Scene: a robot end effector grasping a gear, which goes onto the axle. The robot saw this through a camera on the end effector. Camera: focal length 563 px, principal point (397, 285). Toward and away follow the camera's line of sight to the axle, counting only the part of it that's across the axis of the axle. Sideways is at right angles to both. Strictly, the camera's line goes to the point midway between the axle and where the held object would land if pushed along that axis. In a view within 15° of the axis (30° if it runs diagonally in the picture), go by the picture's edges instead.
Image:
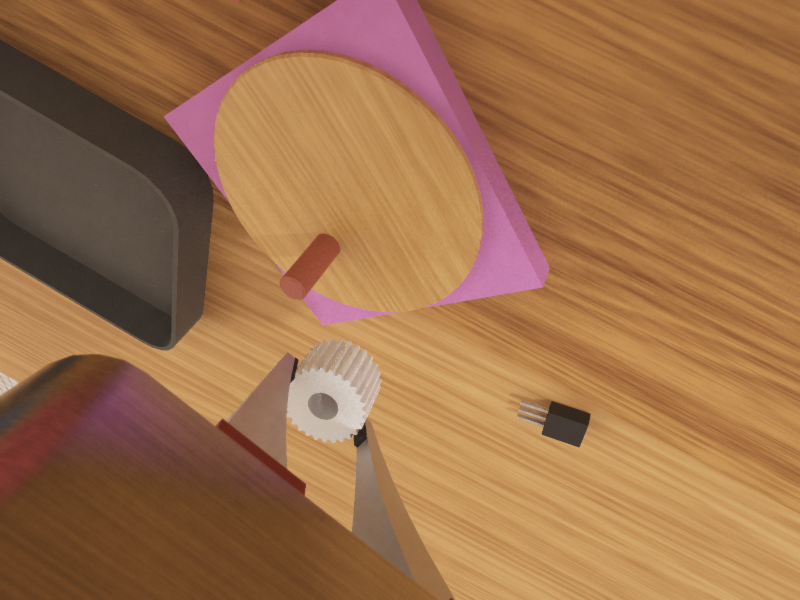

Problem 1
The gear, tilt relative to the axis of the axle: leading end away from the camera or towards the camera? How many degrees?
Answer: 22 degrees away
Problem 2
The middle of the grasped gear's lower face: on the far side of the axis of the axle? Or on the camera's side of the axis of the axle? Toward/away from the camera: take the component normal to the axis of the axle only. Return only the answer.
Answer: Far side
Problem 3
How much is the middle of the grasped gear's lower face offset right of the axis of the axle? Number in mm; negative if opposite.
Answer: 30
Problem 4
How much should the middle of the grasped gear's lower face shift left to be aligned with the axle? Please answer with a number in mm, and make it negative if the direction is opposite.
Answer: 30
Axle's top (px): (291, 289)
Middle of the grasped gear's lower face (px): (342, 374)
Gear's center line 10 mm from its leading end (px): (332, 390)
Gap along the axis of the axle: 5 mm
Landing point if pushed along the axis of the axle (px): (349, 363)
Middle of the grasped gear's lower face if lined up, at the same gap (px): (282, 300)
